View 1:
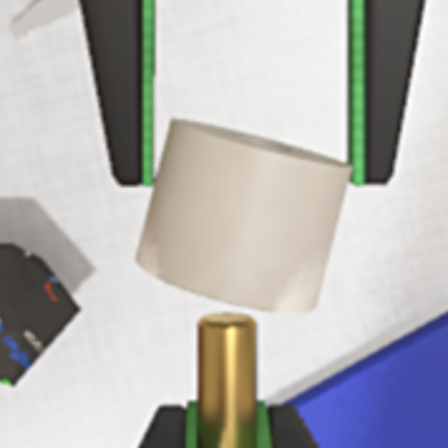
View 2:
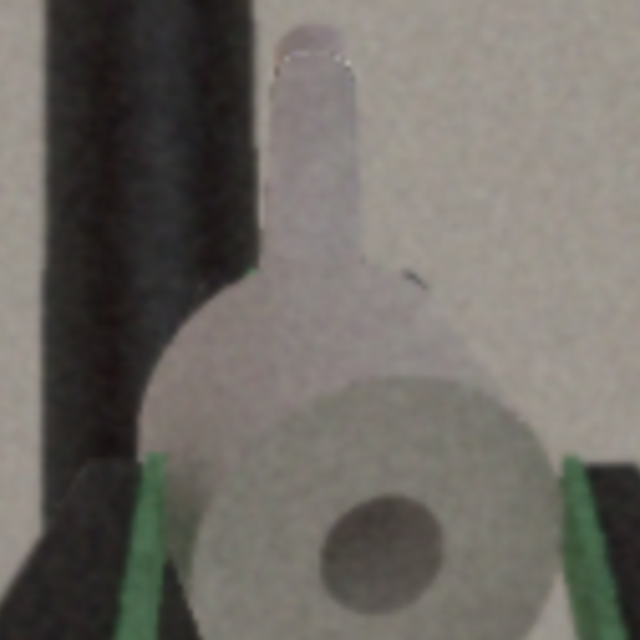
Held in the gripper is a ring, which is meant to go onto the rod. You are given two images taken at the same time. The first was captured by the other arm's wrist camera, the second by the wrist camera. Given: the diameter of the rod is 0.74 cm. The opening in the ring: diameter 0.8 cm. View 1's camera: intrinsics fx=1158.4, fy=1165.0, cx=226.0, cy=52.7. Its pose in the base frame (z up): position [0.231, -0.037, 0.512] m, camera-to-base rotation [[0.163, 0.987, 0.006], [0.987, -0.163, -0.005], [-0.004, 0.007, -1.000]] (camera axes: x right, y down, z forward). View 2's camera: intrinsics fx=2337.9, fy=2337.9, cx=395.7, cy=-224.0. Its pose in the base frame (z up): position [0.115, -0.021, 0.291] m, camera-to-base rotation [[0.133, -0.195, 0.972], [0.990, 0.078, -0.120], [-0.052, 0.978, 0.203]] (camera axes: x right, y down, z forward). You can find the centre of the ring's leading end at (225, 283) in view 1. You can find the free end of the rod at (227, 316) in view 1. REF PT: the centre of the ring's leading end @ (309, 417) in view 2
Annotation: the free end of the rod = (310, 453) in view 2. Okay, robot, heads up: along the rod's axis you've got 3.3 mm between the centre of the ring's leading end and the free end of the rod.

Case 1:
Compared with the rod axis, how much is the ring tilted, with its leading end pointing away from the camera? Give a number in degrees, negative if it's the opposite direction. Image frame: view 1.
1.4

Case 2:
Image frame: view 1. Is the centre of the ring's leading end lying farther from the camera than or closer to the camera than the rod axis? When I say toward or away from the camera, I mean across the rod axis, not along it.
farther

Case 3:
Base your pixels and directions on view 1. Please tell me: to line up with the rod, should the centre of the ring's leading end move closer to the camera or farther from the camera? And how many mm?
closer, 4.2 mm

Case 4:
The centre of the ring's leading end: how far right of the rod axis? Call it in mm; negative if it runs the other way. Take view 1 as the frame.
-0.3

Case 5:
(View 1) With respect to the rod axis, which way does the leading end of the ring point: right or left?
left

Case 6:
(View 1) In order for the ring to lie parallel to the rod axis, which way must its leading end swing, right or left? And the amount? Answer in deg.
right, 14.4°

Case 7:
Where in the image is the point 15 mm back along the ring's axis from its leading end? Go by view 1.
(254, 167)

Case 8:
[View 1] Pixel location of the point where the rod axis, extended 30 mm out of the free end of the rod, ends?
(227, 69)

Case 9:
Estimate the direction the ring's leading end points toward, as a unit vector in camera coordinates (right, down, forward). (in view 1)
[-0.25, 0.97, 0.00]

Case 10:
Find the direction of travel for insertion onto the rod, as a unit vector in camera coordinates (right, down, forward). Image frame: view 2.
[-0.03, -0.18, 0.98]

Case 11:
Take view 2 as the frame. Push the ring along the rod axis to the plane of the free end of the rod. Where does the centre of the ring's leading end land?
(309, 396)

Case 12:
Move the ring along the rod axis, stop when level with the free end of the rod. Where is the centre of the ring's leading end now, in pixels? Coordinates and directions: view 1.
(225, 310)
